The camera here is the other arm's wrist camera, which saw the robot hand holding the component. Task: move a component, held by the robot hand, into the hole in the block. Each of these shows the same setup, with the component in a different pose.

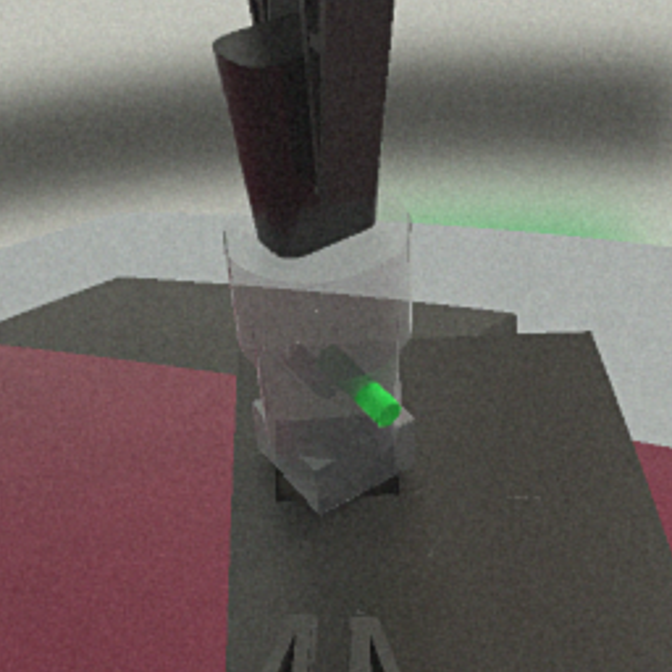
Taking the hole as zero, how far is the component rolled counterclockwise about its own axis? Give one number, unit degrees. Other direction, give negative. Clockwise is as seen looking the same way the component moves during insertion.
+31
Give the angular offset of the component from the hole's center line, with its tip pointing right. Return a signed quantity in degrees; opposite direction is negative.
0
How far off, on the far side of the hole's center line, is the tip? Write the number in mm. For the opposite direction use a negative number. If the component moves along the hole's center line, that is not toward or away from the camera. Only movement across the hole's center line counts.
-2.0
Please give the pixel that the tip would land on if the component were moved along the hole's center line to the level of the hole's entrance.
(336, 463)

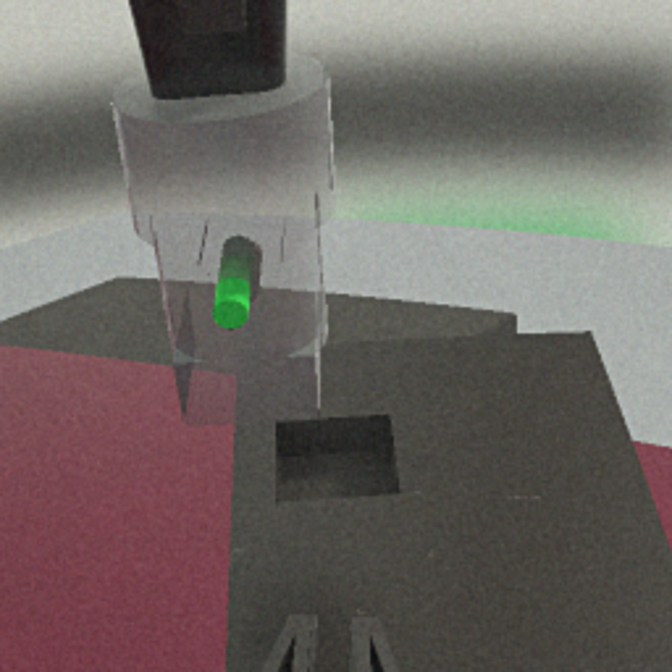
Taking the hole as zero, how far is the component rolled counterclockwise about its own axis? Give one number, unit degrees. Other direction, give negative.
-2
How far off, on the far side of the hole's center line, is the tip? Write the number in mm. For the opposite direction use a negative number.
-13.4
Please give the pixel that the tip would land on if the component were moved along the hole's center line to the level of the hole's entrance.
(272, 511)

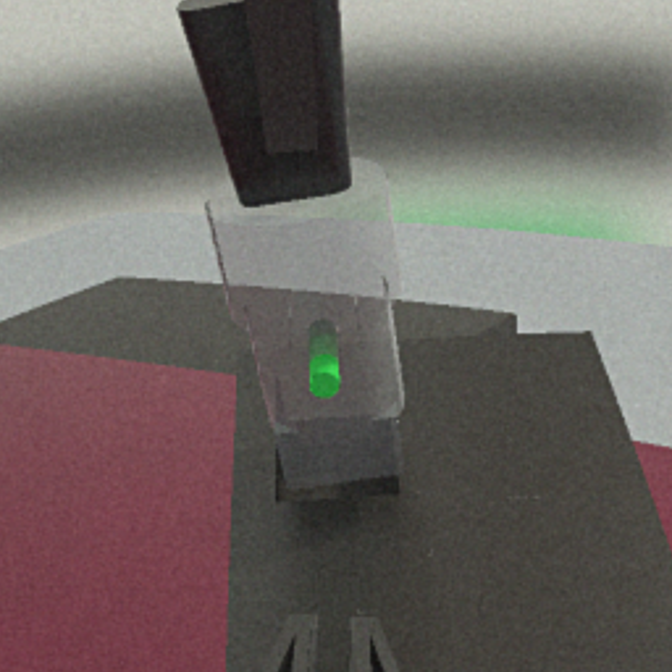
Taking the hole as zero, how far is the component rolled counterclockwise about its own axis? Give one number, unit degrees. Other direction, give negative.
0
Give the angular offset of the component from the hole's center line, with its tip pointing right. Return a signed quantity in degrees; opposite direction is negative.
+6
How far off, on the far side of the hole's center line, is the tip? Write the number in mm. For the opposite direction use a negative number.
-3.3
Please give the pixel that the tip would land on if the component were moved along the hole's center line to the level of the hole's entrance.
(345, 467)

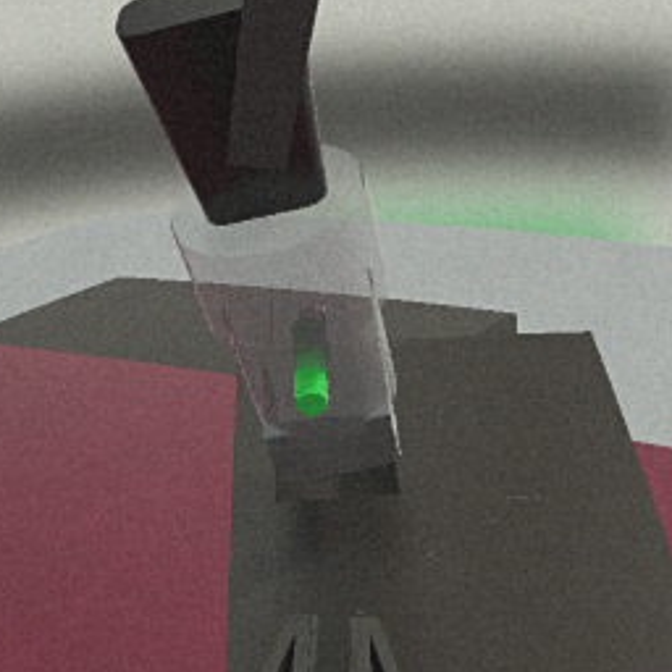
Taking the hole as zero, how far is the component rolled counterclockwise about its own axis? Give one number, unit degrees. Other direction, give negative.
+1
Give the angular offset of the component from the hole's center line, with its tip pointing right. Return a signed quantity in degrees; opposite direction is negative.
+9
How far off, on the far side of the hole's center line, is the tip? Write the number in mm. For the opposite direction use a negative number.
-5.2
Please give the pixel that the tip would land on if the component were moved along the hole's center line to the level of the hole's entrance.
(340, 474)

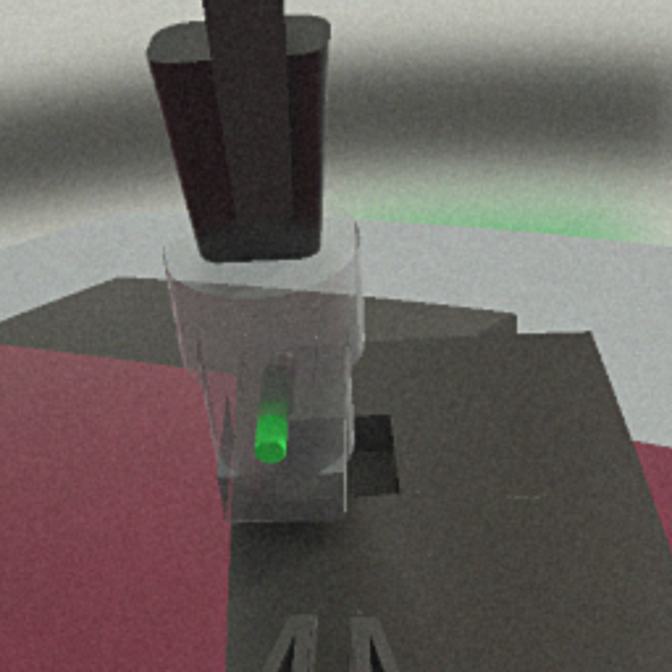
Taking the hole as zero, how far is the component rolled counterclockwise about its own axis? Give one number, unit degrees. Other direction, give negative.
-3
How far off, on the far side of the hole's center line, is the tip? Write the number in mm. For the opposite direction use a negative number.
-9.1
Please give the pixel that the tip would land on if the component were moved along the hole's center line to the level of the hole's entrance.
(289, 493)

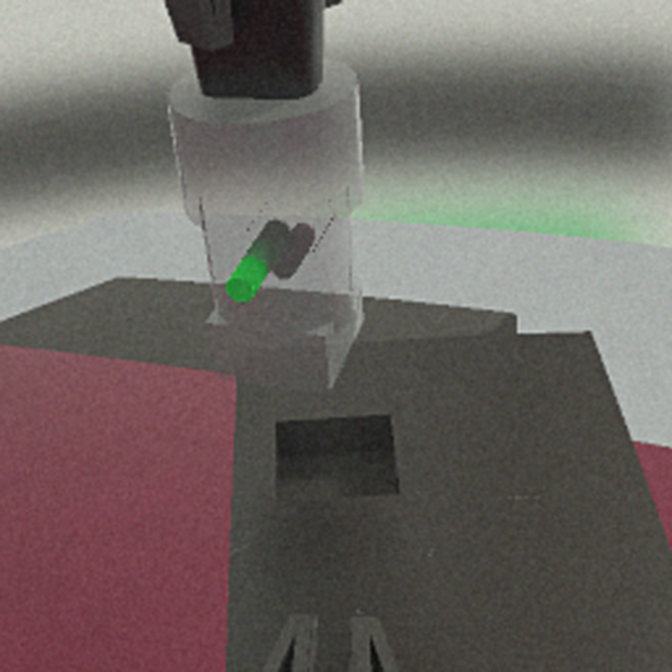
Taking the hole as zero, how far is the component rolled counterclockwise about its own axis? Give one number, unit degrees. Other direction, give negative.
-19
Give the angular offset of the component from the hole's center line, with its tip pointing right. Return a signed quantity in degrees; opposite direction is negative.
+1
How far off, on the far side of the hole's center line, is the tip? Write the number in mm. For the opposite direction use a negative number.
+5.5
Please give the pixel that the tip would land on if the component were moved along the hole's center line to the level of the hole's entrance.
(300, 440)

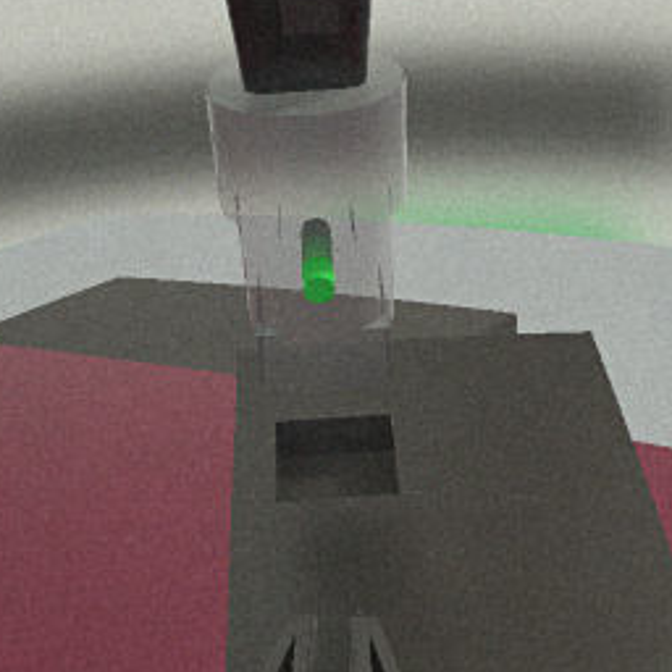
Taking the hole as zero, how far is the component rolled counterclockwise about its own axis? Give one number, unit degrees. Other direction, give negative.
0
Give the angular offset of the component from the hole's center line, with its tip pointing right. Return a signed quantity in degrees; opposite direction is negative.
0
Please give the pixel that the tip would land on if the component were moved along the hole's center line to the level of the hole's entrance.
(332, 456)

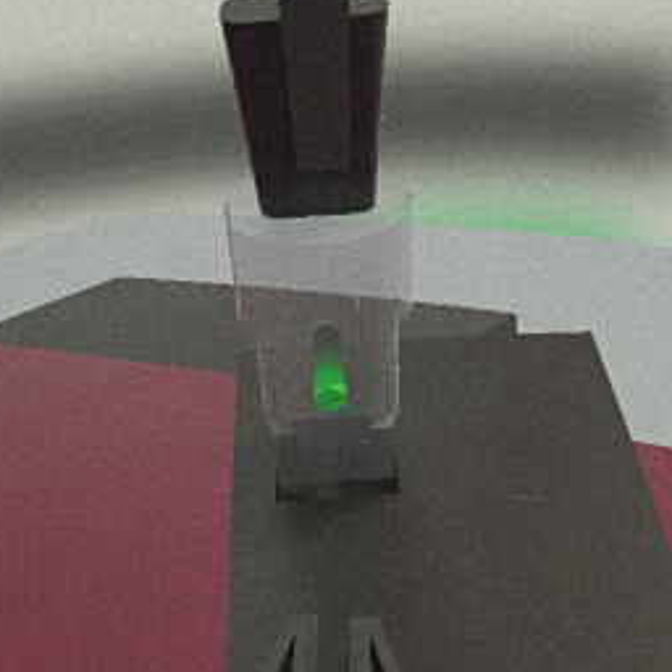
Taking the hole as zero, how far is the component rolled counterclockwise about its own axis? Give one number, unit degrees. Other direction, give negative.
0
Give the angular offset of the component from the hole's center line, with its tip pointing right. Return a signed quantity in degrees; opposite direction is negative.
0
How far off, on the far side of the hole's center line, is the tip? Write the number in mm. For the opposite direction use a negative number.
0.0
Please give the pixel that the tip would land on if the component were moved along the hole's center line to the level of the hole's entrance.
(335, 456)
